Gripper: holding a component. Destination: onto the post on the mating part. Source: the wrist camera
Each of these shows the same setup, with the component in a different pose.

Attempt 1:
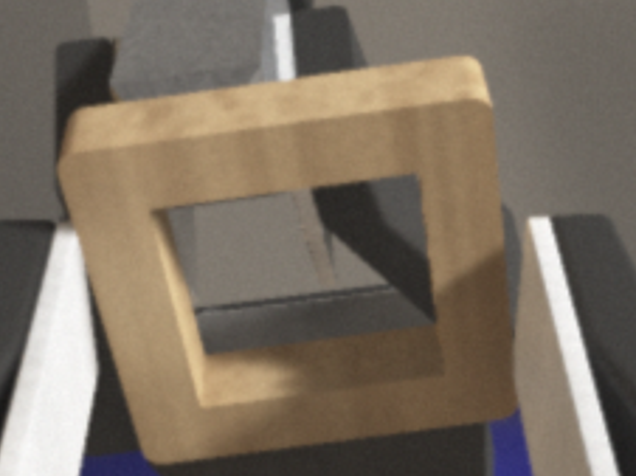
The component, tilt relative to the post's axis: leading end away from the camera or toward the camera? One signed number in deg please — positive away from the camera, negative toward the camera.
-3

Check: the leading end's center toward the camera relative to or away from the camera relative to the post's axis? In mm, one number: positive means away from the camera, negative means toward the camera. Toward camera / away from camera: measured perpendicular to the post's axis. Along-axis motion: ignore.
9

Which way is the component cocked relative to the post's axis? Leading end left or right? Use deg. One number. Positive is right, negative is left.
-2

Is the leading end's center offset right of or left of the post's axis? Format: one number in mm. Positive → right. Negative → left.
12
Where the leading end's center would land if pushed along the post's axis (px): (302, 227)

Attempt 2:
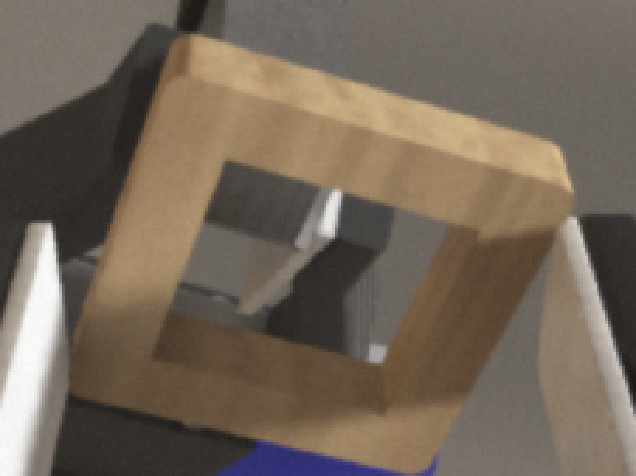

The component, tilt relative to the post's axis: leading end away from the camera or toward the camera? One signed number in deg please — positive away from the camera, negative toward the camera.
0

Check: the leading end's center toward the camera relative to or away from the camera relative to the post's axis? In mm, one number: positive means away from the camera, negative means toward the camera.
1

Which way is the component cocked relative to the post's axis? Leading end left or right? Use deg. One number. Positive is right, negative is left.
0

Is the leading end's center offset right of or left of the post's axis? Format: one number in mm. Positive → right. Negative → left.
5
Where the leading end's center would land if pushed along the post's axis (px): (308, 199)

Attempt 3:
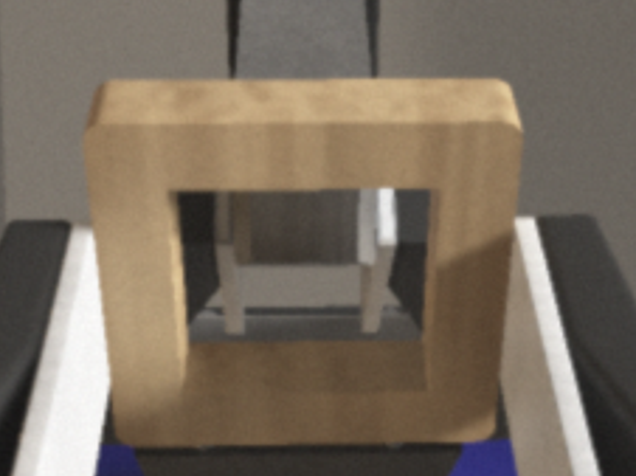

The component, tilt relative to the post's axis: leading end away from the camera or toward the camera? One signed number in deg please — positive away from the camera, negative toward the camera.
0

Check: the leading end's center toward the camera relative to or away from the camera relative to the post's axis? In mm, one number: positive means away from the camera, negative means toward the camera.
0

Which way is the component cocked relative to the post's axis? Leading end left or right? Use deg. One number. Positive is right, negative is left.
0

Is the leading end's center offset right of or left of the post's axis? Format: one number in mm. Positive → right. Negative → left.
0
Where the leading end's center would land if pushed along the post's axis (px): (304, 219)
